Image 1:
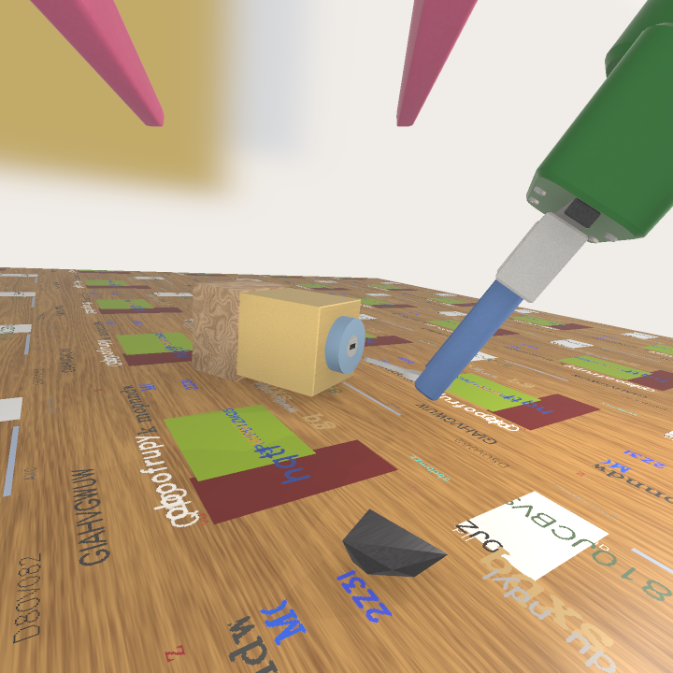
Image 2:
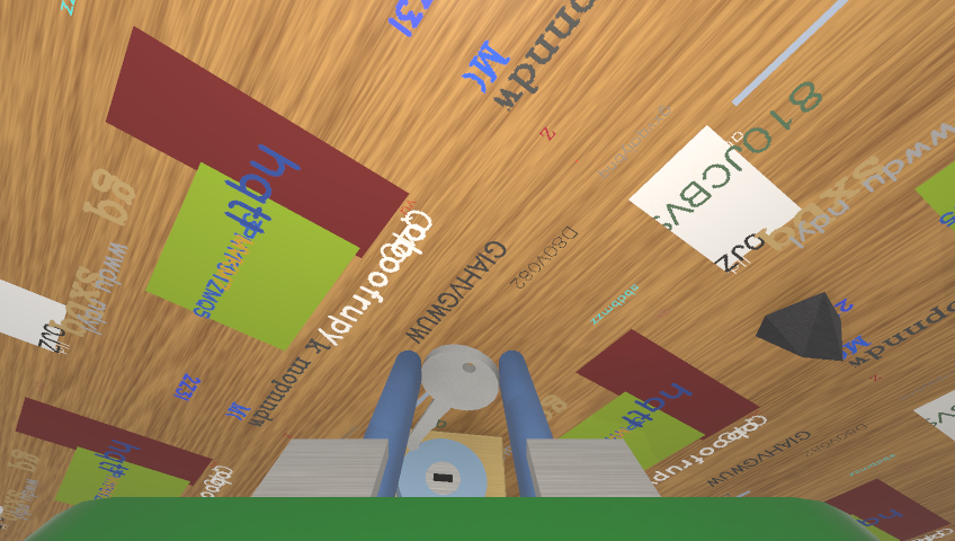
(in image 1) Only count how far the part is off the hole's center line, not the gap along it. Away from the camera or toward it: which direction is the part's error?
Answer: Away from the camera.
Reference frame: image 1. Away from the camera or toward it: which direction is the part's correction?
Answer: Toward the camera.
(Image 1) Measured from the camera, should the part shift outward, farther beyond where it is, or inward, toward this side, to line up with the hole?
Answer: Inward
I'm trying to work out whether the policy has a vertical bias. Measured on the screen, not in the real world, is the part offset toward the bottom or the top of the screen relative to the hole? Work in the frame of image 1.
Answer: Bottom
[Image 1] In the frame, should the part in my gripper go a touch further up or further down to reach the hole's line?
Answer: up
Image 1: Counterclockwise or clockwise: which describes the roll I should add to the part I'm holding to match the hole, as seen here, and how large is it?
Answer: Counterclockwise, 13°.
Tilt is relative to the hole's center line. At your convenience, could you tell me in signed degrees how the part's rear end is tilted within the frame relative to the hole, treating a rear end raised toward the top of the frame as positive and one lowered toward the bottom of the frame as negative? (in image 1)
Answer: -4°
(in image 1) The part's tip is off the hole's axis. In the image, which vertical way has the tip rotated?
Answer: Up
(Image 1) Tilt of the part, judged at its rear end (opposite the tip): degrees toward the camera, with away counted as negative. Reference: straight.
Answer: 16°
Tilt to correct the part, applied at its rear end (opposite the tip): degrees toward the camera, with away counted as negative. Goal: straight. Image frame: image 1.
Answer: -16°
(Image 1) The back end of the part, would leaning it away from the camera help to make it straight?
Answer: Yes
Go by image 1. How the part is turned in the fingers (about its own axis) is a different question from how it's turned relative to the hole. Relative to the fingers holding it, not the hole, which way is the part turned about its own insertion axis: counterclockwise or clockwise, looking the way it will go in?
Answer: Clockwise
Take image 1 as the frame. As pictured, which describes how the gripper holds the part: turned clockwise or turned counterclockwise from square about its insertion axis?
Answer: It's held turned clockwise from square.
